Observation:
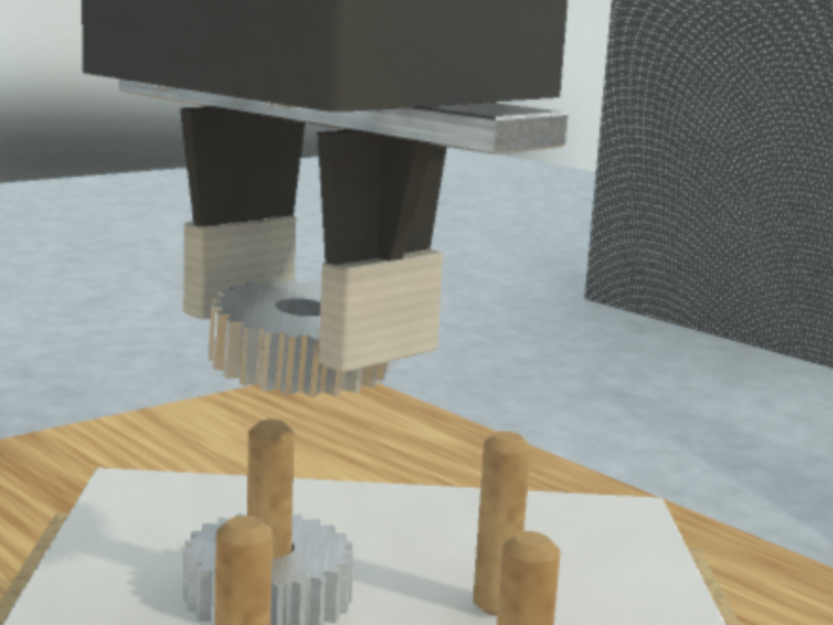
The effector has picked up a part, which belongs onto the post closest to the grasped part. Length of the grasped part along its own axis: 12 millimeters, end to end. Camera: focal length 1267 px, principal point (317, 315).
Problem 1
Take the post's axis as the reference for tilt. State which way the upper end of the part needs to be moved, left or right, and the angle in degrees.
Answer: Left, 3 degrees
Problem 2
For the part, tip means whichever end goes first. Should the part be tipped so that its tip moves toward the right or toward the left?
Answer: Its tip should move toward the right.
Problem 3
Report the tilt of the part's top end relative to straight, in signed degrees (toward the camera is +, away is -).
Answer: +3°
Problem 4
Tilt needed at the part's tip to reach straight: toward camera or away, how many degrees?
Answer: Toward, 3°
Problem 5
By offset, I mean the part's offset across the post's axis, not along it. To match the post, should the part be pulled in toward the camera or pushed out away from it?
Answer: Pushed out
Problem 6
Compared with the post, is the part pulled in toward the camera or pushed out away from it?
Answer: Pulled in
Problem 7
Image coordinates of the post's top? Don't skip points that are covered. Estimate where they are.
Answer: (271, 423)
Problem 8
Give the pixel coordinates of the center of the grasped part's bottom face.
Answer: (298, 361)
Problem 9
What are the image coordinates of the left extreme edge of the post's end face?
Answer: (257, 423)
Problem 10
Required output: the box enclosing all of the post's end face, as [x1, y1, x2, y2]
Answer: [257, 418, 285, 428]
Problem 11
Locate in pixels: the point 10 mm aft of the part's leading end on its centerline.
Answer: (302, 315)
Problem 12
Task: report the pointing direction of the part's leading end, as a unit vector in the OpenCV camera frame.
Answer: [-0.08, 0.94, 0.32]
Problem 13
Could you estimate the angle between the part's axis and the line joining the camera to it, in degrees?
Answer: 69
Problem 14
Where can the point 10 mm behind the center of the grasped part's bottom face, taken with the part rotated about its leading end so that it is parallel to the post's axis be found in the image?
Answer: (299, 314)
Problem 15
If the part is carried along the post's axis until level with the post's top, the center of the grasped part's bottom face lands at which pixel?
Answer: (296, 432)
